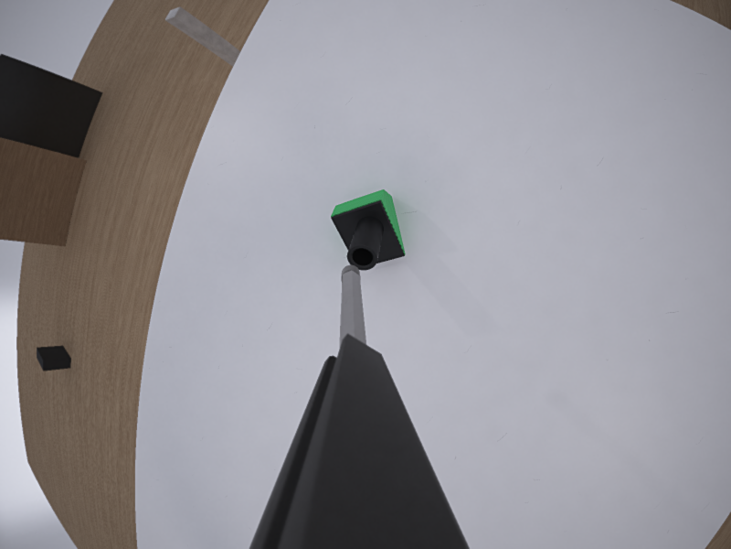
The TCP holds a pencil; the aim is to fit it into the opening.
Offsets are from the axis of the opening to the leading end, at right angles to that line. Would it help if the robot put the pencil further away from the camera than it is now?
Yes
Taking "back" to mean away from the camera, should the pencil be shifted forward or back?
back
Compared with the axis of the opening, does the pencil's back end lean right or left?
right
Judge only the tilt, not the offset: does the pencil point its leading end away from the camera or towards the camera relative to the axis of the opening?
away
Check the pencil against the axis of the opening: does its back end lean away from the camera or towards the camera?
towards
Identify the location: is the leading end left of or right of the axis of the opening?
left
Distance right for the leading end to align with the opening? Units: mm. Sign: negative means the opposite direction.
+4.3
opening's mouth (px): x=362, y=258
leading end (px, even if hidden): x=350, y=273
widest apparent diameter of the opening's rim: 21 px
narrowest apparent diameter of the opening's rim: 17 px
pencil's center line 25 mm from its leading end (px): x=351, y=288
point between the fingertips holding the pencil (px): x=352, y=355
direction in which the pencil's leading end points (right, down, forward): [-0.04, -0.35, 0.93]
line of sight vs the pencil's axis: 19°
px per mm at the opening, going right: 1.5
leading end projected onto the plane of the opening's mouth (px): x=358, y=245
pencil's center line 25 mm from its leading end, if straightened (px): x=342, y=301
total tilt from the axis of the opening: 22°
